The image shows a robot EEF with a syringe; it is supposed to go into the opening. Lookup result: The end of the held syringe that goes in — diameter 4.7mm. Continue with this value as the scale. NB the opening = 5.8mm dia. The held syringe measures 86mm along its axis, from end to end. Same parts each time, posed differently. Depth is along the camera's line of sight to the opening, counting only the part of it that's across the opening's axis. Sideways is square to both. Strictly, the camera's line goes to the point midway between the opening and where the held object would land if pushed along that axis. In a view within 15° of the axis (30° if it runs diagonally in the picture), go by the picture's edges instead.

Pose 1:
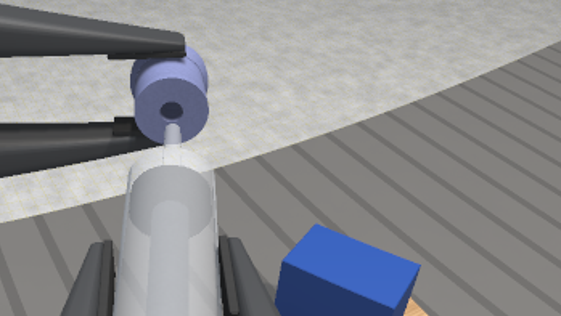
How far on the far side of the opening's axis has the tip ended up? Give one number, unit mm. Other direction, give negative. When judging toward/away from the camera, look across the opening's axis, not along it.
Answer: +3.4

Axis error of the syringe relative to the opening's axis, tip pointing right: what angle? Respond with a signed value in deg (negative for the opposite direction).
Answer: +4

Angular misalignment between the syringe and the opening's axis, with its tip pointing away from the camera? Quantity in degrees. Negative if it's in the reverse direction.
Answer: -10

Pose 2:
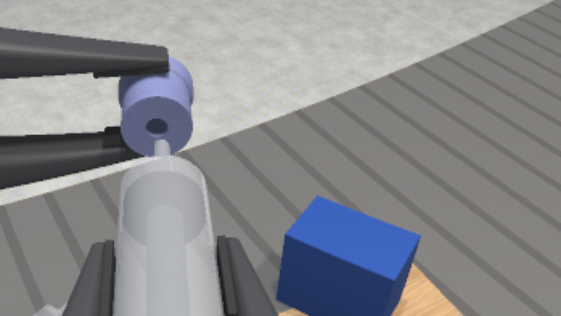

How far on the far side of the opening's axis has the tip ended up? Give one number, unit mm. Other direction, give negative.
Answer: +1.2

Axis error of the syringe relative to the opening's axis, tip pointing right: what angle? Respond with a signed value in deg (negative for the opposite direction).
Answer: 0

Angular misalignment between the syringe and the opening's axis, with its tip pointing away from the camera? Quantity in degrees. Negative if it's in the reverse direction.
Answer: 0

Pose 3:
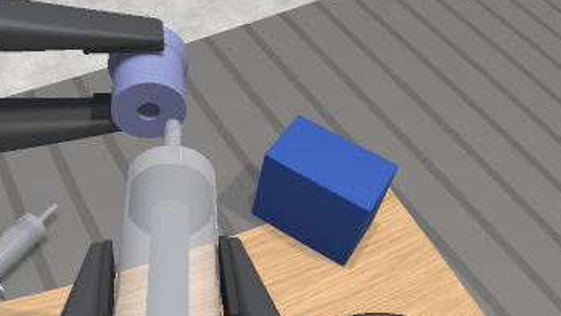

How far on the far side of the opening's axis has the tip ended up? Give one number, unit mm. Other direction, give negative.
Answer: +2.6

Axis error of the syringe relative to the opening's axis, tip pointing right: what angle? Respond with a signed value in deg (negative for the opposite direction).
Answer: +3

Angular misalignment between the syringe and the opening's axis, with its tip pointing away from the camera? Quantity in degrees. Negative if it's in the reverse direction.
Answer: +4

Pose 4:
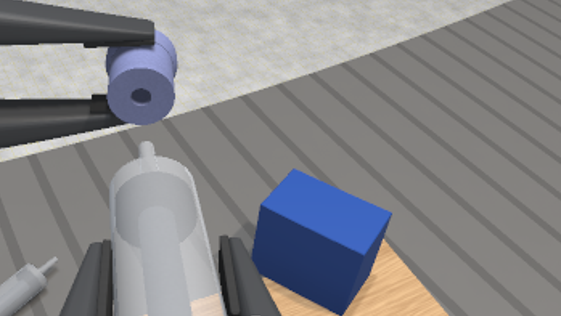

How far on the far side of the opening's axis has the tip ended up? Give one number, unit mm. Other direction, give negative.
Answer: +2.7

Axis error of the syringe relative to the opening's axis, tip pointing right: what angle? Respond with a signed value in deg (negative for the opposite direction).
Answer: -4

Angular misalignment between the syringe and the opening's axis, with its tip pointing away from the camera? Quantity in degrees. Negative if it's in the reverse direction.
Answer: +4

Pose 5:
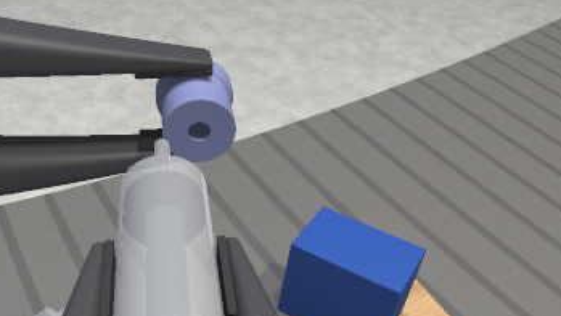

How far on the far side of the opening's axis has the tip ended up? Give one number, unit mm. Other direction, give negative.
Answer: +1.3

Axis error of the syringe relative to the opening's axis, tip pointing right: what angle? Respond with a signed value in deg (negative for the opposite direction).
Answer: 0

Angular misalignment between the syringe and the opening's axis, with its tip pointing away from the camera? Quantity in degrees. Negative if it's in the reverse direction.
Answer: -1

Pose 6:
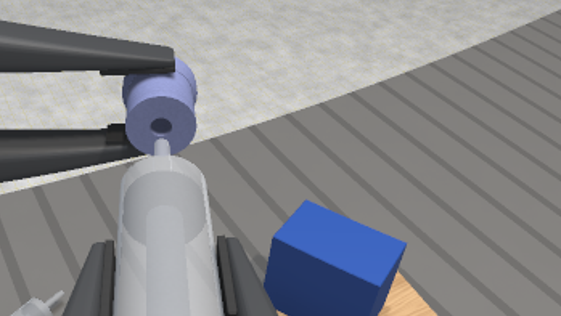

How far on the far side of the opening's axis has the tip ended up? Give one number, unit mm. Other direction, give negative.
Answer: 0.0

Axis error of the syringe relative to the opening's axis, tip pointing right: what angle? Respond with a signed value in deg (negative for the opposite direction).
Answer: 0

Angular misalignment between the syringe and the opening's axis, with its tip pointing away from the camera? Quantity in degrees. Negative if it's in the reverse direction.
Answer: 0

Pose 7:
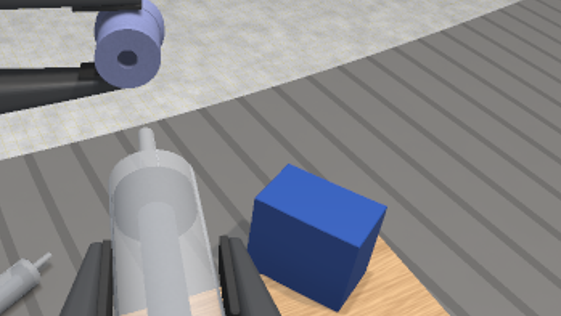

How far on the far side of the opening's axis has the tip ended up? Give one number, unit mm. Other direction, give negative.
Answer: +7.3

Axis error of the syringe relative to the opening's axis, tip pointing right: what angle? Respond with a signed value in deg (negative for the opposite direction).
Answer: -4

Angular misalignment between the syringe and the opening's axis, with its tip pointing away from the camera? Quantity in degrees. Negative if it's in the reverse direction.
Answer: -3

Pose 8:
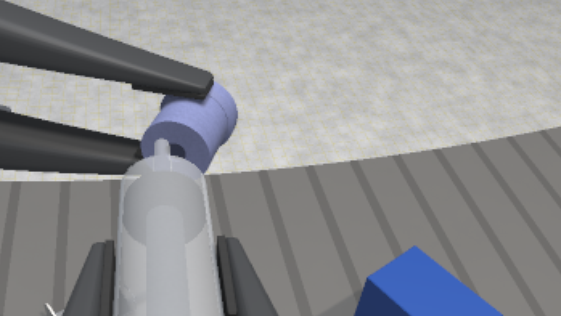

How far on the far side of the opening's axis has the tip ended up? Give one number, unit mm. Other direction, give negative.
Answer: -2.0

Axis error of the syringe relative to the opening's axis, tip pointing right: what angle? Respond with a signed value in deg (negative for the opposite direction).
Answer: -19

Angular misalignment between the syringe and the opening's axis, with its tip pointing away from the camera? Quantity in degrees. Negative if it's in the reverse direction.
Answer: +10
